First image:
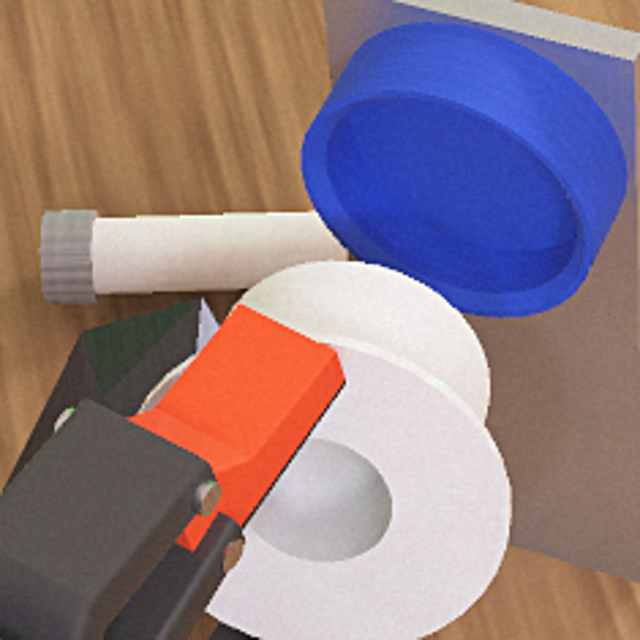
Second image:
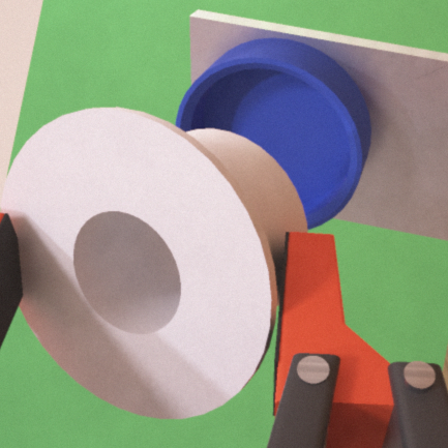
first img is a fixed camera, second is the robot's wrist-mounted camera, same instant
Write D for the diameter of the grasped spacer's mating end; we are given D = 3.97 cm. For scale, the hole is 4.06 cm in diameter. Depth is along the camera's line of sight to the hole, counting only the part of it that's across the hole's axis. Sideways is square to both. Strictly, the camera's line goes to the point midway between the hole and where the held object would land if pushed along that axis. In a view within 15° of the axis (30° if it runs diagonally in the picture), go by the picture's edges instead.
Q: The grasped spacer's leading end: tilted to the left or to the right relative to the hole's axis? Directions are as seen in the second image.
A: Right
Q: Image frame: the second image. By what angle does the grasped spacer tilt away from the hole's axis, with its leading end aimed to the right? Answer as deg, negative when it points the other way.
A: 18
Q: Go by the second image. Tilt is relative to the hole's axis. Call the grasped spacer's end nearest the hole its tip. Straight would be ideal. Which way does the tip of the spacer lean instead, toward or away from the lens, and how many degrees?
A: Away from the lens, 6°
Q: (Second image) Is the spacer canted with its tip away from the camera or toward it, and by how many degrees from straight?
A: Tip away from the camera, 6°
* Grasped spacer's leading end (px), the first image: (352, 375)
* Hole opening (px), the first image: (445, 206)
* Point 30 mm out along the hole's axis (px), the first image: (366, 352)
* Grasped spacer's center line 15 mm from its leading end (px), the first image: (333, 439)
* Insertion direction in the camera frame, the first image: [0.35, -0.64, 0.68]
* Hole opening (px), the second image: (267, 152)
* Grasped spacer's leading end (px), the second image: (219, 227)
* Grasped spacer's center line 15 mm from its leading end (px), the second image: (174, 249)
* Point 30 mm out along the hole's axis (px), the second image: (227, 215)
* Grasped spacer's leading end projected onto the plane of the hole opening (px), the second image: (266, 152)
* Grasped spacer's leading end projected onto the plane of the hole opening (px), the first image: (445, 205)
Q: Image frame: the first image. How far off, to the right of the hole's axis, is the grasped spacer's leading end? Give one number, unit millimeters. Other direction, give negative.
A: 0
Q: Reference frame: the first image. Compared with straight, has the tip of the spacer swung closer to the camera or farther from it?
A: farther
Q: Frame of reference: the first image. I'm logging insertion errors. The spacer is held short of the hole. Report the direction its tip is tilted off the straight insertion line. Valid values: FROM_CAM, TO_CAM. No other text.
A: FROM_CAM
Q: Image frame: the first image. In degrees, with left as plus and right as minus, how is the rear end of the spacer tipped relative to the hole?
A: -7°
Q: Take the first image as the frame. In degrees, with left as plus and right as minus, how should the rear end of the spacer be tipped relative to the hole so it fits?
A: +7°
